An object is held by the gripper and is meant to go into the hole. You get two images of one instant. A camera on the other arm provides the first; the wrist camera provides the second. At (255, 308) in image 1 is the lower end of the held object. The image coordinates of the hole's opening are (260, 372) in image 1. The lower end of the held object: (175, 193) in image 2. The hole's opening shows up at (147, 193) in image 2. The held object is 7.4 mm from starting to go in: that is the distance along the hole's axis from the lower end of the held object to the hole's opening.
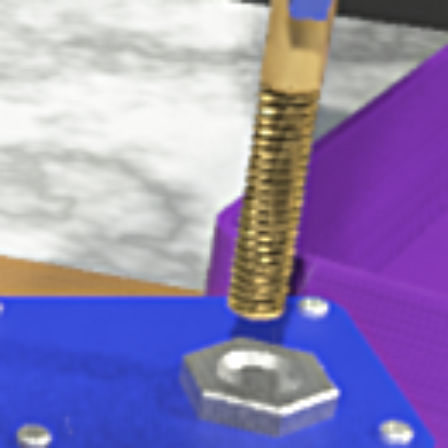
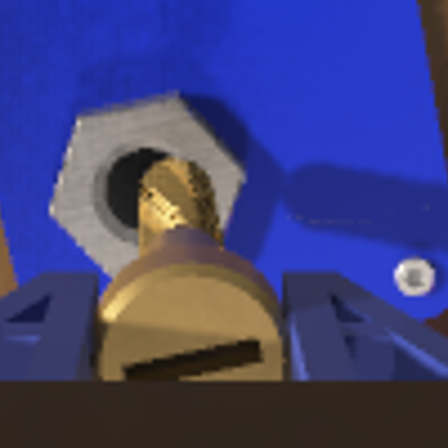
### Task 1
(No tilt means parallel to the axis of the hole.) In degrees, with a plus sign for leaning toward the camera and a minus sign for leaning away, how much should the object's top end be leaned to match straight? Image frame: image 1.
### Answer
+2°
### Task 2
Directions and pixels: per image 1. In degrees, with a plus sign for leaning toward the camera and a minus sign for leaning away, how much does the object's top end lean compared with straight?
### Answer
-2°
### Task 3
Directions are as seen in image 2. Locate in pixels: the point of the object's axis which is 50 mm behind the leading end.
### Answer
(190, 345)
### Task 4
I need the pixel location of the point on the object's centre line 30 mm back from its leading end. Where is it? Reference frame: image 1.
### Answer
(293, 67)
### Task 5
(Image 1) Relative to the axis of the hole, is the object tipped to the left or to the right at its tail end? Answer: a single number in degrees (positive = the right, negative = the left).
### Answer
-1
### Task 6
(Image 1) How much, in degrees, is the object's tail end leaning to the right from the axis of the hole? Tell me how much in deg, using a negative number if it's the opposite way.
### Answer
-1
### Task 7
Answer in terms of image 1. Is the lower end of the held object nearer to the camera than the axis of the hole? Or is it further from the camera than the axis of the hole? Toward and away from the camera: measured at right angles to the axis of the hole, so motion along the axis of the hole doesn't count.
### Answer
further
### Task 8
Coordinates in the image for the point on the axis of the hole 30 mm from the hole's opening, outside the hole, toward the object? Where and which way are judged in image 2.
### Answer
(139, 275)
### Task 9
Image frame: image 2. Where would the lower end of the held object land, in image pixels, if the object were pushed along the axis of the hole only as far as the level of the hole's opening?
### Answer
(176, 176)
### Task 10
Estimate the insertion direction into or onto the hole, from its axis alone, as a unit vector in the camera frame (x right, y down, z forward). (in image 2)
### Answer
[0.00, -0.30, 0.95]
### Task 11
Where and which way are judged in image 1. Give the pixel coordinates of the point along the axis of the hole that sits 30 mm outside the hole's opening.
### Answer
(303, 143)
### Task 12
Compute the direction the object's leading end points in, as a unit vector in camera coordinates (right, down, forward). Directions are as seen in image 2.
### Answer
[-0.03, -0.29, 0.96]
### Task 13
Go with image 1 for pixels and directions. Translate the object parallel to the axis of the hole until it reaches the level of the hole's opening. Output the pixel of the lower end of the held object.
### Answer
(245, 360)
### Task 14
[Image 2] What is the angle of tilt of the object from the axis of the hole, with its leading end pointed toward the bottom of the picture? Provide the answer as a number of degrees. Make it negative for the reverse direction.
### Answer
+1
